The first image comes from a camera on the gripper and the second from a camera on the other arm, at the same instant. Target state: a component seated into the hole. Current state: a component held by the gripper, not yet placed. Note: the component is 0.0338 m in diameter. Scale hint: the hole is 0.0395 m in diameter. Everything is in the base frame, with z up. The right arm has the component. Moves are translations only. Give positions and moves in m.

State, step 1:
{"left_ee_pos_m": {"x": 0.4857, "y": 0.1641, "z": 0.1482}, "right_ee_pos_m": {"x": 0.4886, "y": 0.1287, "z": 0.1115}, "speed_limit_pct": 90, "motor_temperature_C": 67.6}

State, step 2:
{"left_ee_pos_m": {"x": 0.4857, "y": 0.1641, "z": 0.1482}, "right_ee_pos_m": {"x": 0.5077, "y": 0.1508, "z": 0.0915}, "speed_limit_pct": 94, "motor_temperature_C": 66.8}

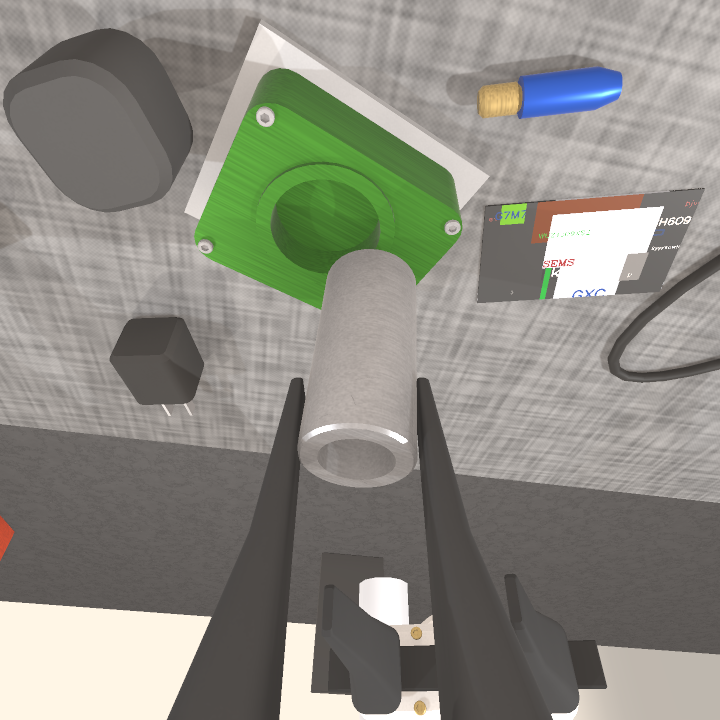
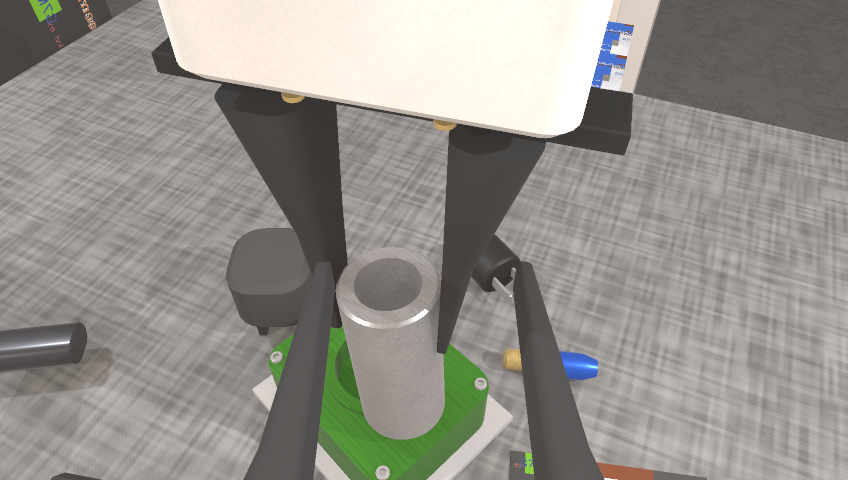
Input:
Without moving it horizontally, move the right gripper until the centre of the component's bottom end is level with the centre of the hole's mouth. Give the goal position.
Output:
{"x": 0.5077, "y": 0.1508, "z": 0.0838}

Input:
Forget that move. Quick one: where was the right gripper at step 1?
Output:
{"x": 0.4886, "y": 0.1287, "z": 0.1115}

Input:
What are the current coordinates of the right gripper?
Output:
{"x": 0.5077, "y": 0.1508, "z": 0.0915}
